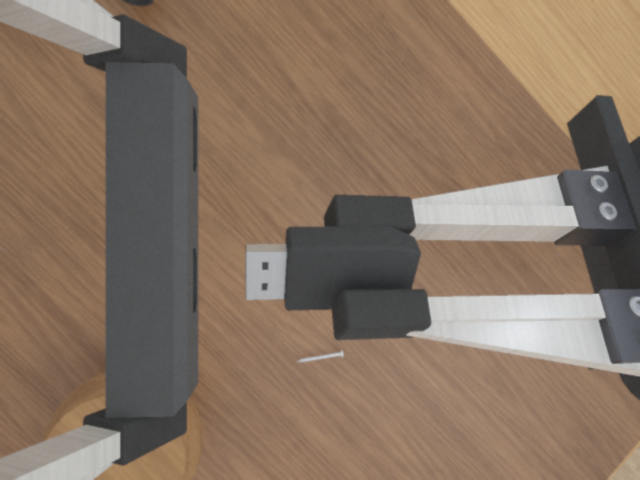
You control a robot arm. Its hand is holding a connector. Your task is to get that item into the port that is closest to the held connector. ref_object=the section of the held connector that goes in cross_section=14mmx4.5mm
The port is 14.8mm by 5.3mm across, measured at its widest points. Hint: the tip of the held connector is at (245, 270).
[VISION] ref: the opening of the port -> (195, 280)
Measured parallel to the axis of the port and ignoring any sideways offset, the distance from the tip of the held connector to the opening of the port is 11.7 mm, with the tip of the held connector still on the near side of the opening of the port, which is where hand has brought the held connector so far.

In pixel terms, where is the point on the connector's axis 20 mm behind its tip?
(333, 268)
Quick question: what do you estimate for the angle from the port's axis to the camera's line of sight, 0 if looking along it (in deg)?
80
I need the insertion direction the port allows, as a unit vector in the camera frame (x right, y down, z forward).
[-1.00, 0.00, -0.06]
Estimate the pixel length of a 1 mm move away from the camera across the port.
0.8
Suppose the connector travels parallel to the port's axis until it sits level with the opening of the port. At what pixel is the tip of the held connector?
(192, 270)
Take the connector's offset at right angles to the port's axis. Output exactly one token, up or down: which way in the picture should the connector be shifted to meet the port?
down
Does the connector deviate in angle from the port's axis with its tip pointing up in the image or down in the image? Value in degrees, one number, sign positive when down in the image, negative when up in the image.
1
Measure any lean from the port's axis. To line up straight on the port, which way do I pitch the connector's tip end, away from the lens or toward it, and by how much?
Away from the lens, 5°
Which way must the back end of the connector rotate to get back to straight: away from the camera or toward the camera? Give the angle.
Toward the camera, 5°
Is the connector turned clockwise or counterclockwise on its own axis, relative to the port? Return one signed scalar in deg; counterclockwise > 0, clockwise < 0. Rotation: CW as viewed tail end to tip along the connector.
38
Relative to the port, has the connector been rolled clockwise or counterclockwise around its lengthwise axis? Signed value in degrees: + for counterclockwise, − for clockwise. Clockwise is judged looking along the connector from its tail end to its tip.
38
